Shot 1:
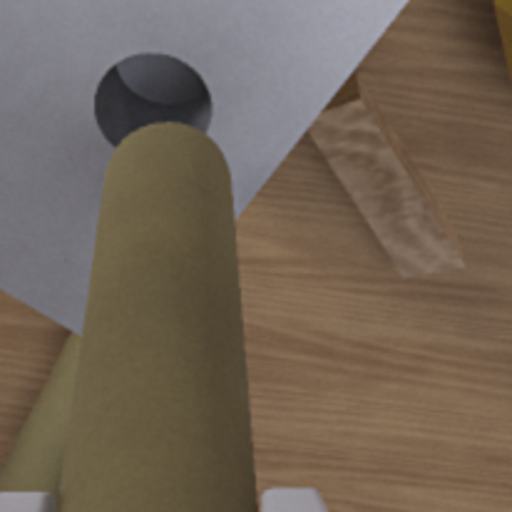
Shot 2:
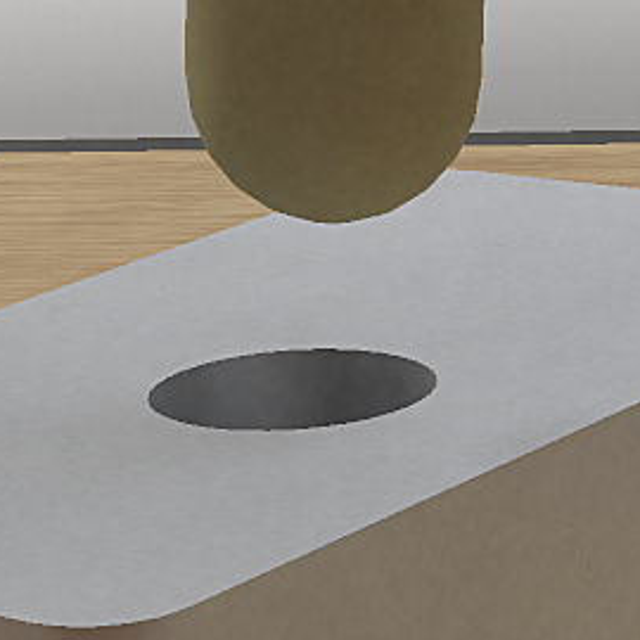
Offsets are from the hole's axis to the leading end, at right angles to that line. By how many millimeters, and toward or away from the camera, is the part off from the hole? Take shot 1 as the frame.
3 mm away from the camera.

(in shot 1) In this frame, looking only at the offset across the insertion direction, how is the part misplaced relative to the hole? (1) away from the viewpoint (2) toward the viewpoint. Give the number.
1

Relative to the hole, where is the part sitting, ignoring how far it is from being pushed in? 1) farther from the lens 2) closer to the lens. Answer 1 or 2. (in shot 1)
1

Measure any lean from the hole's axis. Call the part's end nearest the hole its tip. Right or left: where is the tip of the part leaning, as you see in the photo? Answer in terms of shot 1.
left

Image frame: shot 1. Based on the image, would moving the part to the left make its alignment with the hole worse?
No

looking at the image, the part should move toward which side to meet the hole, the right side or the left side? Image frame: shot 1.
the left side
